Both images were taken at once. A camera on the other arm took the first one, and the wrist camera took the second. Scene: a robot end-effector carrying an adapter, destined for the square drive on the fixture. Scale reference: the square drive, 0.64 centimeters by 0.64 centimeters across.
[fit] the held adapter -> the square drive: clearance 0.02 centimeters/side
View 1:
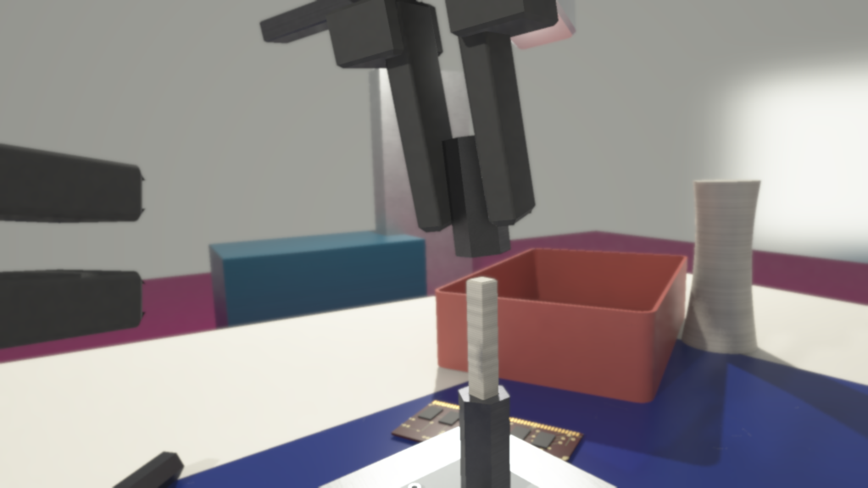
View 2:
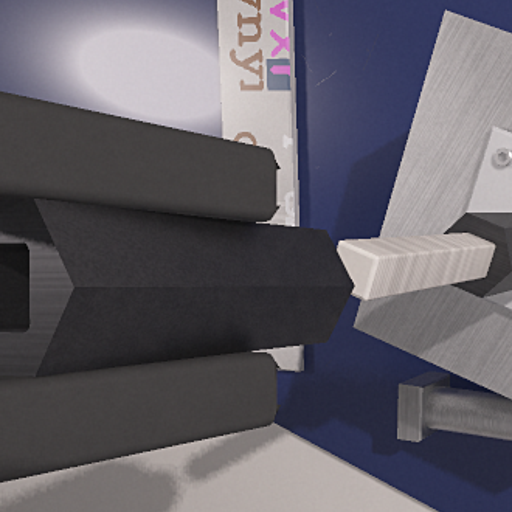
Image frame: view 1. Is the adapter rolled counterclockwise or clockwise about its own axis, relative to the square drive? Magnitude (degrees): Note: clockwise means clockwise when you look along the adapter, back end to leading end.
22° counterclockwise

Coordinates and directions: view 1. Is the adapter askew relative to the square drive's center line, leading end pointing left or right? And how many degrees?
6° right

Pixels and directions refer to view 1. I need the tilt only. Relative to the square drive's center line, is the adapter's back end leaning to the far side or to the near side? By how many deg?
2° to the far side

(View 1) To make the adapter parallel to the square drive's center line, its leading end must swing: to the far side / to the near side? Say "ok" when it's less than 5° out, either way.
ok

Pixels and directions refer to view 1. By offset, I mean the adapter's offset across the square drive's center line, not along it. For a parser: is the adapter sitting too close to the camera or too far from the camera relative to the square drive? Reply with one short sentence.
It is too close to the camera.
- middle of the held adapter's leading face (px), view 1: [483, 253]
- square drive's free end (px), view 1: [481, 279]
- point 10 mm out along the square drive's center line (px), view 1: [481, 244]
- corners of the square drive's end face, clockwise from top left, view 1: [468, 279], [482, 276], [495, 279], [481, 282]
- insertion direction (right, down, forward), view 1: [0.03, 0.99, 0.14]
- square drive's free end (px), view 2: [350, 270]
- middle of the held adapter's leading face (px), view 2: [301, 286]
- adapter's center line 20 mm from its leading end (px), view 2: [141, 287]
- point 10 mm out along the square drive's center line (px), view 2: [294, 278]
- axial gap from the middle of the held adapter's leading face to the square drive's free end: 7.7 mm
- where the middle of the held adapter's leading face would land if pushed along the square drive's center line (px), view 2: [343, 280]
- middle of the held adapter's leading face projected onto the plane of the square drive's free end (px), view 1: [483, 280]
